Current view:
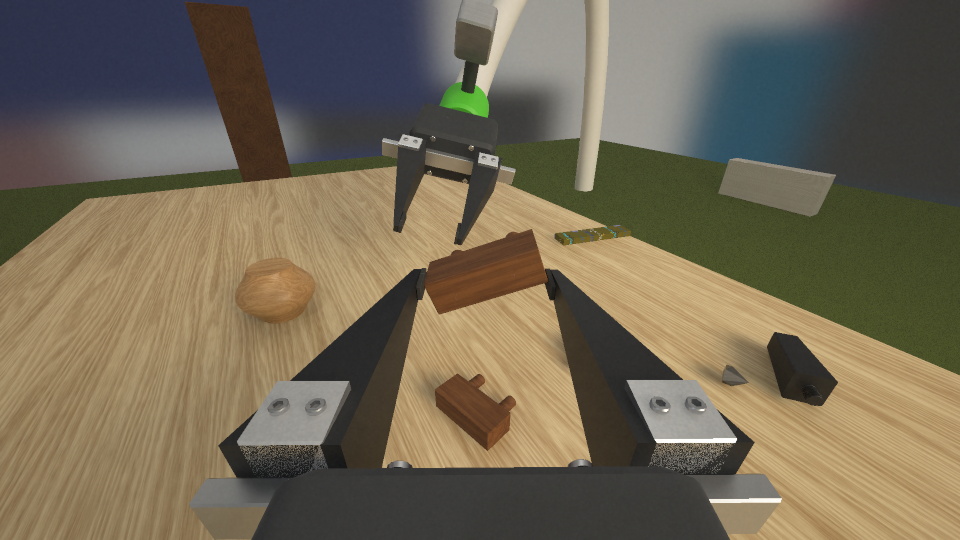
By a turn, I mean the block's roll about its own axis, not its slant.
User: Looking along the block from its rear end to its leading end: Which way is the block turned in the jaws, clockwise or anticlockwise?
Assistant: Anticlockwise

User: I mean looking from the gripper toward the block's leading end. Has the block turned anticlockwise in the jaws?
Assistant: Yes

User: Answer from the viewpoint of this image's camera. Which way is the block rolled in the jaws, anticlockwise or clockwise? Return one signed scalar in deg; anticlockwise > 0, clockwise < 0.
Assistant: 20
